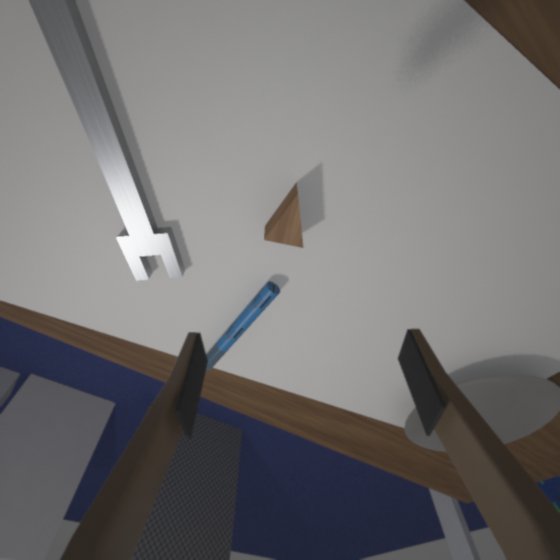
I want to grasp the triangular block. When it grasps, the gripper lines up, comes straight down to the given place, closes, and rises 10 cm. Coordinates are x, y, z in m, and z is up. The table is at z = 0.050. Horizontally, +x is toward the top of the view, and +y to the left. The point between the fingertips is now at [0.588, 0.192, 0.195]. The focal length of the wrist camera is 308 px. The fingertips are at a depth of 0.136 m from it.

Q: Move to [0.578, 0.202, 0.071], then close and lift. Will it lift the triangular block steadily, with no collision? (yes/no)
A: yes

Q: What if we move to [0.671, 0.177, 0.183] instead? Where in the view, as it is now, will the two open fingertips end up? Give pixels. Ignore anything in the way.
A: [219, 137] and [503, 131]

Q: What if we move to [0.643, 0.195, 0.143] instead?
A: [201, 181] and [388, 177]

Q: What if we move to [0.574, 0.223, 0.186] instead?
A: [150, 352] and [326, 349]

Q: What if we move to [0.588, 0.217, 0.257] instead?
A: [74, 517] and [382, 514]

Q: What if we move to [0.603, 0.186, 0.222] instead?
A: [200, 379] and [456, 376]

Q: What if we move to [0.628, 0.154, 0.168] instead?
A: [290, 237] and [492, 233]

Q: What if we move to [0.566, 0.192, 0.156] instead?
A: [222, 319] and [371, 316]

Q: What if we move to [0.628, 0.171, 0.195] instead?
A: [247, 275] and [487, 270]
